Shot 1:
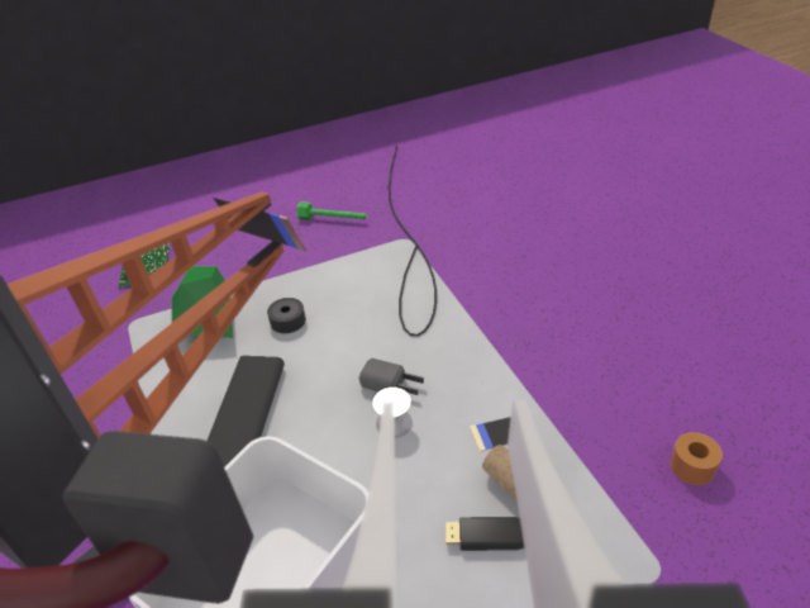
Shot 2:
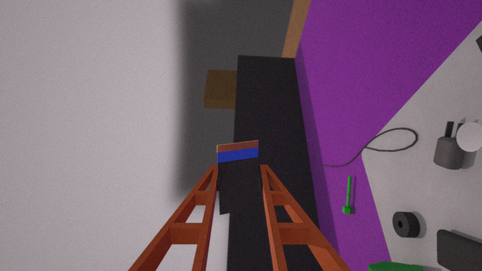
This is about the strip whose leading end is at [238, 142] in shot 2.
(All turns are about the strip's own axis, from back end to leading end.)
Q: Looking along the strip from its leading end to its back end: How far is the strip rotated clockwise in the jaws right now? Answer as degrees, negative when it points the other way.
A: -17.2
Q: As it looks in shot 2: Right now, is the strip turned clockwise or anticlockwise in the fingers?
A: Anticlockwise
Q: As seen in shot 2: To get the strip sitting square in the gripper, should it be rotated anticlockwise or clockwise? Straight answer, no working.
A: Clockwise
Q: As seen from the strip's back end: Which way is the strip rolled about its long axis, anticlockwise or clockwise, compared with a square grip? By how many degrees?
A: Clockwise, 17.2 degrees
